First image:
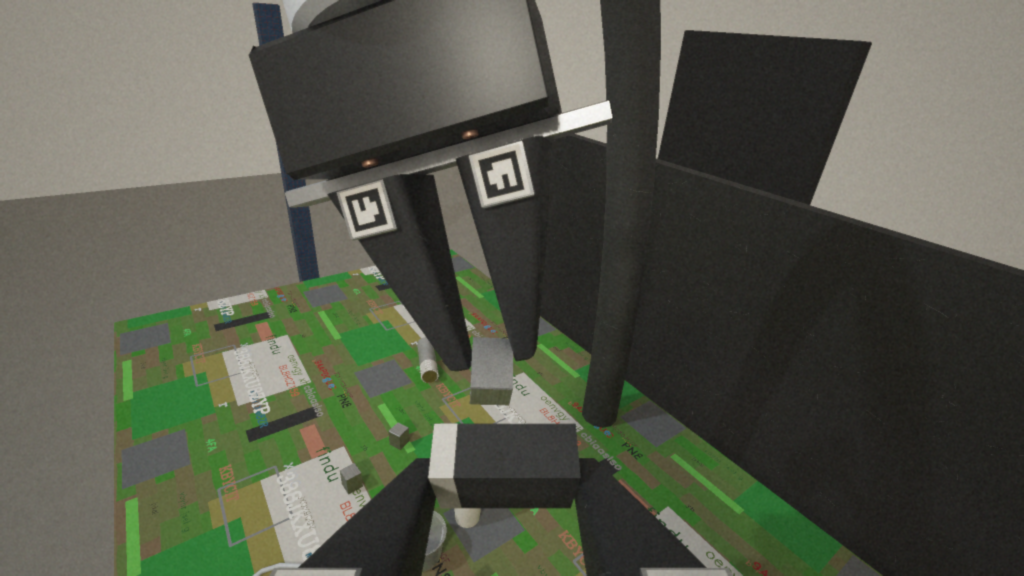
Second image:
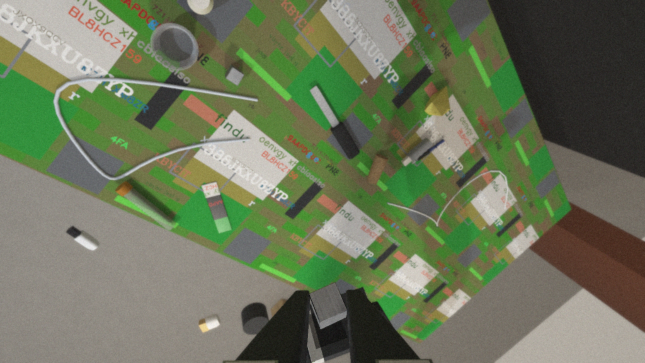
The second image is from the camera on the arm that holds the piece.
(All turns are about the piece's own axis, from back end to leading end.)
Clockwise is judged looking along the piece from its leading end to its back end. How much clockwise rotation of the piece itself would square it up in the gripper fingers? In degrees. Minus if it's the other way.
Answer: -23
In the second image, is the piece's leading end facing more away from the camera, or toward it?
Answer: Away
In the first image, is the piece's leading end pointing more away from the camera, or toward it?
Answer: Toward
